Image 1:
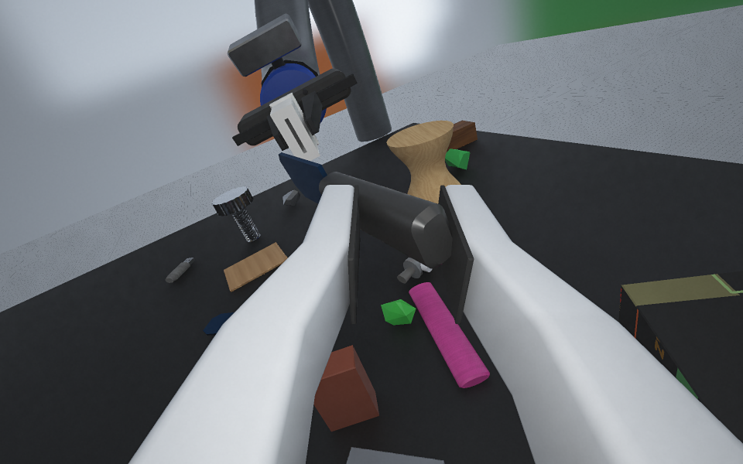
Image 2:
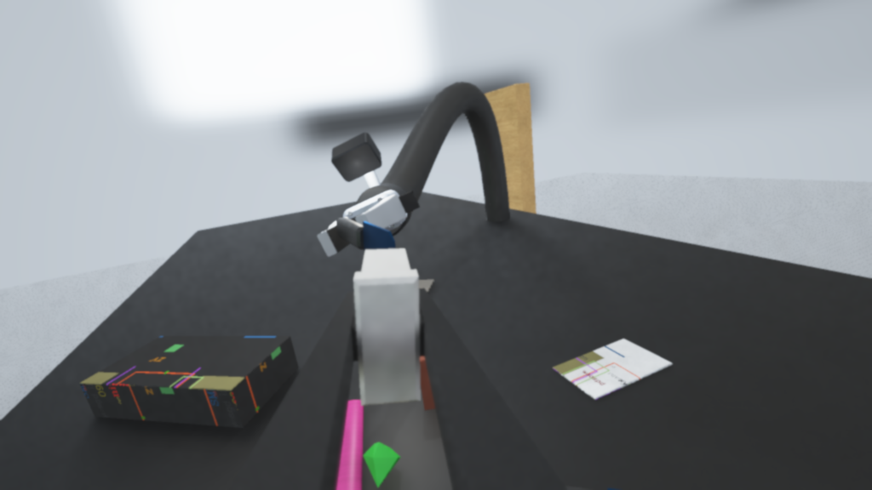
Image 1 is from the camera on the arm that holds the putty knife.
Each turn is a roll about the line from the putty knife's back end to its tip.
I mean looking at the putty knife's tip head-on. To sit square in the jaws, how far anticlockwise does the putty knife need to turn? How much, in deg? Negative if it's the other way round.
28
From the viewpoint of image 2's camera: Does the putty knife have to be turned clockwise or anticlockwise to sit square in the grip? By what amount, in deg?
28° anticlockwise
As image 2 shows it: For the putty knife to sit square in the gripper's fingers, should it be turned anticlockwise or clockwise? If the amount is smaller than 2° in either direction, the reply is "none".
Anticlockwise
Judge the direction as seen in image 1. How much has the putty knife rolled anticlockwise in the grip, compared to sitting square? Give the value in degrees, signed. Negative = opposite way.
28
